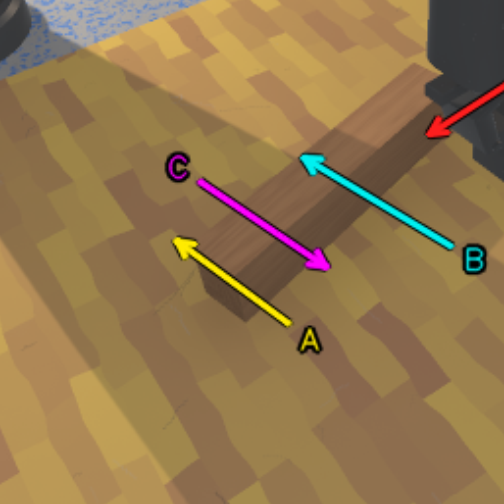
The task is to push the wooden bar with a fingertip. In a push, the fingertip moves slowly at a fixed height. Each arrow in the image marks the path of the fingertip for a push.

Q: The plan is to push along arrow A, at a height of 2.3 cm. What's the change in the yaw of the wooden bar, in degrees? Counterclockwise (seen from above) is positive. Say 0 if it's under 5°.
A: -28
